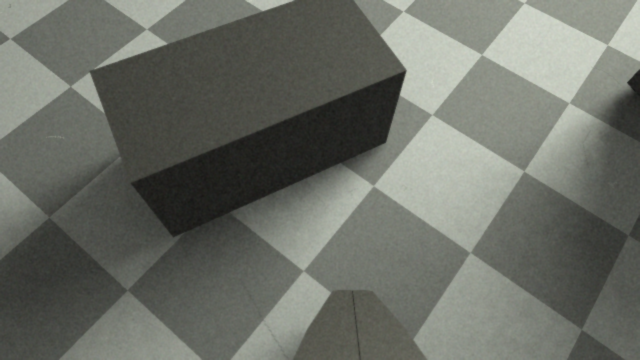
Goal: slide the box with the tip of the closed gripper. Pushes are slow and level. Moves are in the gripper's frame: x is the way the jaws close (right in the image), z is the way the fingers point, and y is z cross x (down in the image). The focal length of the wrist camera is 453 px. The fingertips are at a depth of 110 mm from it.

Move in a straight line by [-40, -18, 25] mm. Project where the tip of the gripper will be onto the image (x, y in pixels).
[202, 184]

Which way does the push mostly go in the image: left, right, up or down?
left

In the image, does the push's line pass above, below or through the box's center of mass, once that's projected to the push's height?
Below it

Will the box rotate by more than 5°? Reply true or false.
true

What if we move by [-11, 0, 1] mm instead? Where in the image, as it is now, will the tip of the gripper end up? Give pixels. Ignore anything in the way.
[305, 298]

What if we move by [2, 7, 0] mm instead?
[356, 322]
